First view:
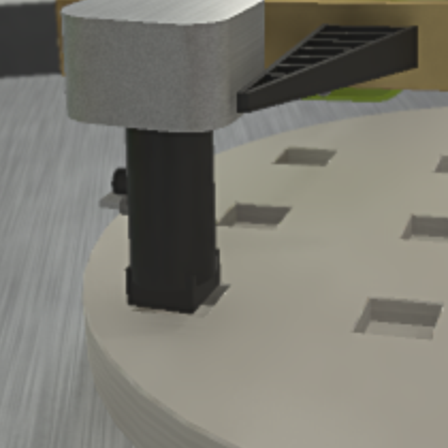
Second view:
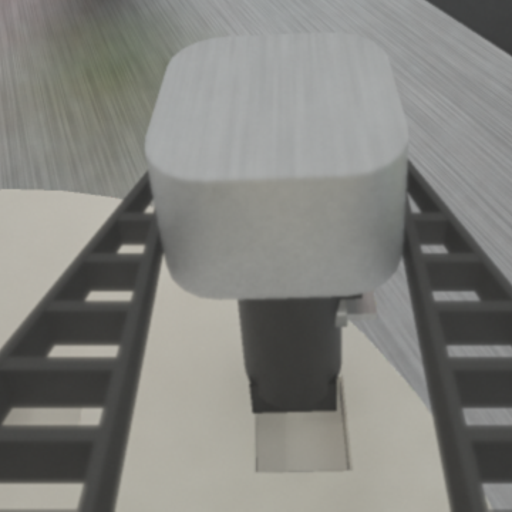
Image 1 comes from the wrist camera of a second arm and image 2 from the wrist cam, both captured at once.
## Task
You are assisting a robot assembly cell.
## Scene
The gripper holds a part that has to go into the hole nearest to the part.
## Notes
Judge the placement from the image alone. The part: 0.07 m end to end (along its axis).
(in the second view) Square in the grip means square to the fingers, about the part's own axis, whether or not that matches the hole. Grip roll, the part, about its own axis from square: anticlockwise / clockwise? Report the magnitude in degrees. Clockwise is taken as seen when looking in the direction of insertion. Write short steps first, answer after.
Across its lower end, its midline runs from (256, 374) to (332, 371)
Square in the fingers, that would run from (256, 374) to (332, 371)
So it's rolled about 0°
=> 0°

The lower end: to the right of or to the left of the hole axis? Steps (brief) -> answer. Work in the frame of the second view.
Lower end at (294, 373), hole at (301, 420)
Gap along the axis ≈ 4.0 mm
Pushed straight in, it lands at (294, 385)
Its miss has a component of 7.4 px to the left
Scale that way ≈ 4.88 px/mm
Offset = 7.4 / 4.88 = 1.5 mm
=> left

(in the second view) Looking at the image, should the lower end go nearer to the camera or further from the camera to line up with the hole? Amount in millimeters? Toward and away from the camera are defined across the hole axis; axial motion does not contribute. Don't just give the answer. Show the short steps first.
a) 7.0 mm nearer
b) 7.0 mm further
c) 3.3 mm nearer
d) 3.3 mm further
The second view: lower end at (294, 373), hole at (301, 420)
The first view: lower end at (174, 295), hole at (182, 297)
Let g be the gap along the axis, d the offset away from the second view's camera, and s the offset to the right in the second view
s ≈ -1.5 mm
In the second view it looks 8.0 mm out along the axis: 0.5 g + 0.87 d + 0.01 s = 8.0
In the first view it looks 0.6 mm out along the axis: 0.9 g - 0.38 d + 0.2 s = 0.6
Solving: g = 3.9 mm, d = 7.0 mm
=> a

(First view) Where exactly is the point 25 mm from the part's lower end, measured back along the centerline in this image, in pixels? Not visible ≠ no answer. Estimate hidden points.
(171, 196)

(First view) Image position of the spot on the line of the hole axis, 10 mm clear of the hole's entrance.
(180, 259)

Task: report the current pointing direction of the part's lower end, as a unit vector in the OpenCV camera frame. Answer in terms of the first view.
[-0.01, 0.96, 0.26]

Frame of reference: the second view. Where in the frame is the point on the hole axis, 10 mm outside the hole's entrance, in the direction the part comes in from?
(301, 388)

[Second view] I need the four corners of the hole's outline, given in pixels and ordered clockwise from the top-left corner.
(257, 377), (340, 375), (350, 468), (256, 470)

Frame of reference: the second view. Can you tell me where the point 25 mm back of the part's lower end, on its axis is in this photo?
(289, 290)

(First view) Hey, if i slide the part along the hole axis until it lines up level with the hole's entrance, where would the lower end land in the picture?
(175, 310)
